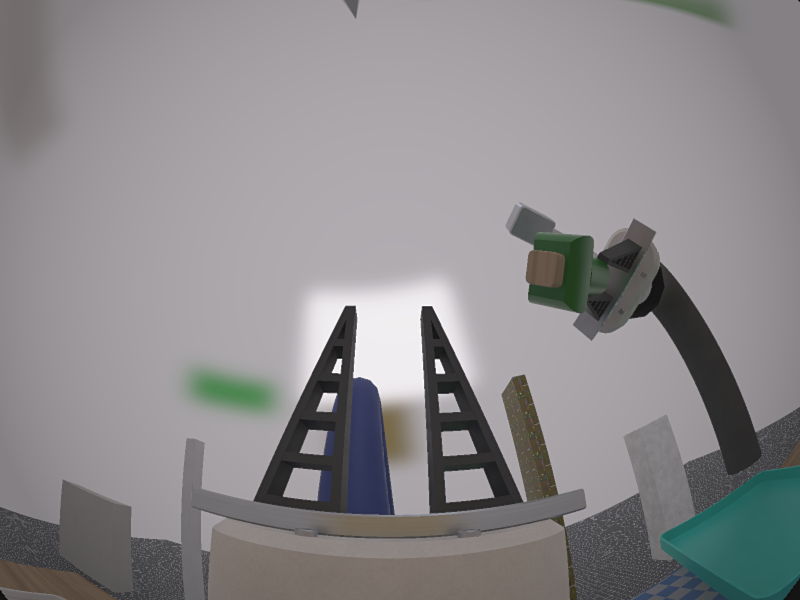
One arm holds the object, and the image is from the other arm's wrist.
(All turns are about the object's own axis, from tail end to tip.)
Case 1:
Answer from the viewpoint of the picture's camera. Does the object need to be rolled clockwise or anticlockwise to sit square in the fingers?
clockwise
